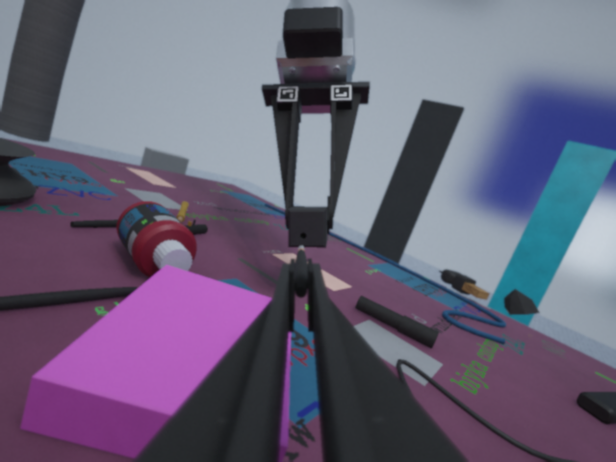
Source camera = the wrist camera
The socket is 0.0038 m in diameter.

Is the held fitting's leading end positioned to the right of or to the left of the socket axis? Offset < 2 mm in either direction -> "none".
none
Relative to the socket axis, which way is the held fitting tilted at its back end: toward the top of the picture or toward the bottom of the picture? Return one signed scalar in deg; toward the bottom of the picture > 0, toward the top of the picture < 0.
+0.2
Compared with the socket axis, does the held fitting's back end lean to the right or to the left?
Right
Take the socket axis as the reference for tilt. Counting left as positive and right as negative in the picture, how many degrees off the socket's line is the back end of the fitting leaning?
-5.9°
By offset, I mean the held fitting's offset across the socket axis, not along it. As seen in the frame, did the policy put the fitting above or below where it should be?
Below
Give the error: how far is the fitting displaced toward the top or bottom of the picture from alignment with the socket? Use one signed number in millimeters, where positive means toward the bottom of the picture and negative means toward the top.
+4.3 mm
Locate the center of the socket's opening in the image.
[303, 235]
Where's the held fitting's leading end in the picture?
[301, 248]
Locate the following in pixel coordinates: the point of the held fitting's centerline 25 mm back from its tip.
[301, 258]
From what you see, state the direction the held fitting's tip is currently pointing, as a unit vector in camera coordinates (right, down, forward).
[-0.02, -0.13, 0.99]
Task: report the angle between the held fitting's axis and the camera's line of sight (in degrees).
10.6°
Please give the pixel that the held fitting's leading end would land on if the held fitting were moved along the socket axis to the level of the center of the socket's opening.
[304, 242]
